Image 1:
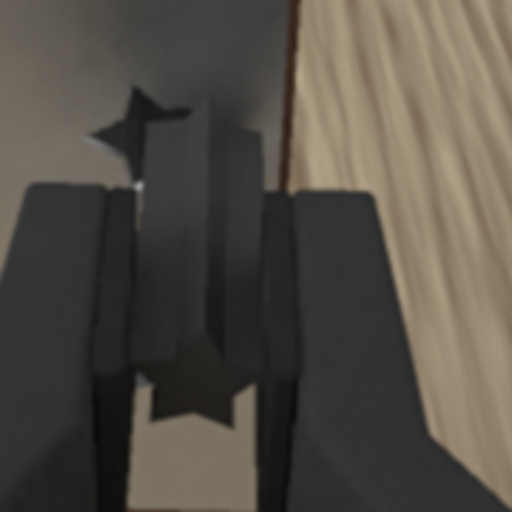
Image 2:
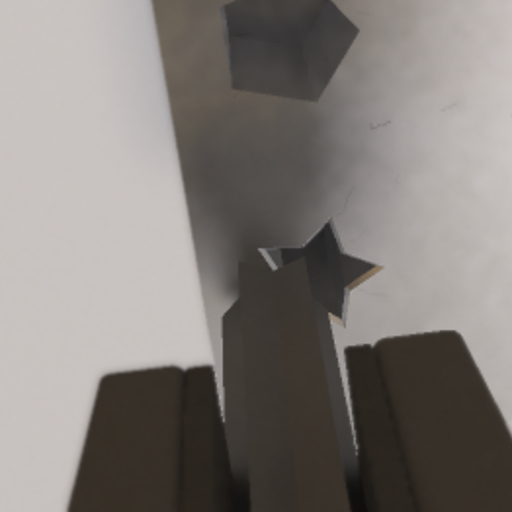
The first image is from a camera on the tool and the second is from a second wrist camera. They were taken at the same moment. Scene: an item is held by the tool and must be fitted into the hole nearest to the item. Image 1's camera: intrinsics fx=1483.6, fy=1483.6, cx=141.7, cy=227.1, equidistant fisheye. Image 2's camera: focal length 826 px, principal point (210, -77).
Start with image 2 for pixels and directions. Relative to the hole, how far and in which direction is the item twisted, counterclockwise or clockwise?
It's twisted 22° clockwise.
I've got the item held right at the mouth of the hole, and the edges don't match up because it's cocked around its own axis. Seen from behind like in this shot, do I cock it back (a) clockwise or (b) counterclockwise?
b
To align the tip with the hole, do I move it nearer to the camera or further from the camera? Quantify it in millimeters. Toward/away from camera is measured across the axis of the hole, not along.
Nearer, 0.8 mm
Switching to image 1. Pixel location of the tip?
(203, 143)
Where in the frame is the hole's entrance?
(153, 139)
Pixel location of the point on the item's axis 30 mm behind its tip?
(198, 337)
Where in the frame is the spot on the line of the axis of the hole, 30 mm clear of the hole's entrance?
(139, 330)
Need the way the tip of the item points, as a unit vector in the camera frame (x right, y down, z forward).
[0.05, -0.61, 0.79]
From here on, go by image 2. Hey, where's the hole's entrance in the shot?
(317, 276)
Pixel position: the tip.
(273, 298)
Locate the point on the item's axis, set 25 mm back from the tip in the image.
(296, 501)
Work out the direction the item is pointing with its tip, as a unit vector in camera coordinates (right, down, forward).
[0.00, -0.23, 0.97]
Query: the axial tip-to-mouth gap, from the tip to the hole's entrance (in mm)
1.7 mm
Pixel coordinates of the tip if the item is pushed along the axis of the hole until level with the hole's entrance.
(272, 288)
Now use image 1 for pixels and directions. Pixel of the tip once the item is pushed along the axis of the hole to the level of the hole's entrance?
(203, 134)
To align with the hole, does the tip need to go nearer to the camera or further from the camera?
Further
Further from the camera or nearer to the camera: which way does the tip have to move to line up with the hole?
Further
